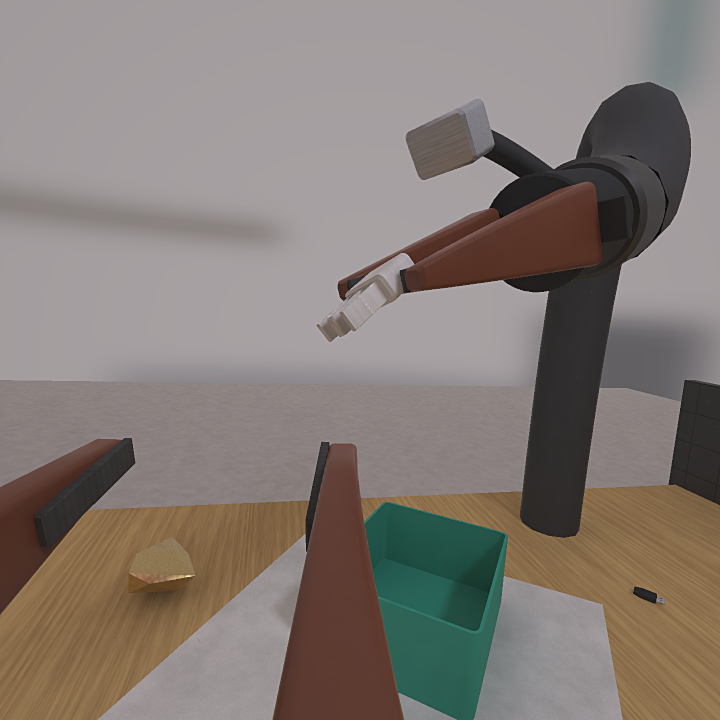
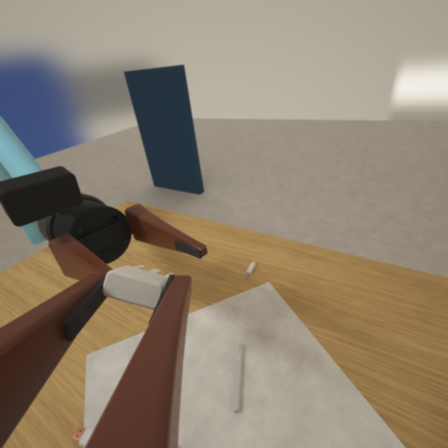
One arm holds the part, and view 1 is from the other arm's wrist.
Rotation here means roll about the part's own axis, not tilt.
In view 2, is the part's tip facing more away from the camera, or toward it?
Away
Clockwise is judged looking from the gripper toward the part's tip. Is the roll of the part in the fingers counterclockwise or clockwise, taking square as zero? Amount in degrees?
Clockwise, 14 deg
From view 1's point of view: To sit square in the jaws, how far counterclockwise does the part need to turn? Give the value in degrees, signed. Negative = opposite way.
-14
